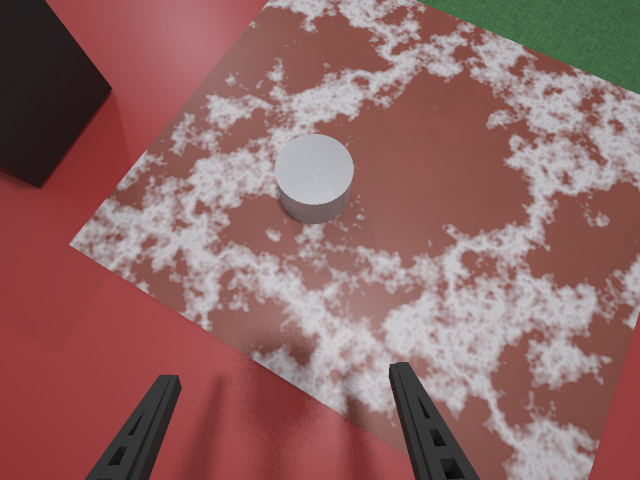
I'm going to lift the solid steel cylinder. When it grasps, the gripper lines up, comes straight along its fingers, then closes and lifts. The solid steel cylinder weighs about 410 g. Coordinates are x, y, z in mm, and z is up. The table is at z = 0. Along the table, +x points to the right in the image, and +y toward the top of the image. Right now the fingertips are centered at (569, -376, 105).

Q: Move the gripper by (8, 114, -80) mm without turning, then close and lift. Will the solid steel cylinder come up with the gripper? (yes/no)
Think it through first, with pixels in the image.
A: Open fingertips: (262, 171) and (366, 166)
Their height above the table: 25 mm
Way in: clear.
The fingers overlap it by 13 mm from their tips.
Width at the pads: 45 mm
Once gripped, the pads press on it head-on.
Weight: about 410 g
Center of mass: (314, 180)
The pads can hold that.
Answer: yes

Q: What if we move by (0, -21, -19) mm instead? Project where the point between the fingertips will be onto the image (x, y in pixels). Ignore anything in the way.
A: (288, 440)

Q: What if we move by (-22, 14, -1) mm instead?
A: (216, 328)

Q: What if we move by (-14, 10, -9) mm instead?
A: (246, 341)

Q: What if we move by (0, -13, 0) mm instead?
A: (283, 423)

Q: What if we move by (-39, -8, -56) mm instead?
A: (206, 389)

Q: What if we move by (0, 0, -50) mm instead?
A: (294, 369)

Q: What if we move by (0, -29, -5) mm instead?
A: (283, 478)

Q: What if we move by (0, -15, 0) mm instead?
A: (283, 430)
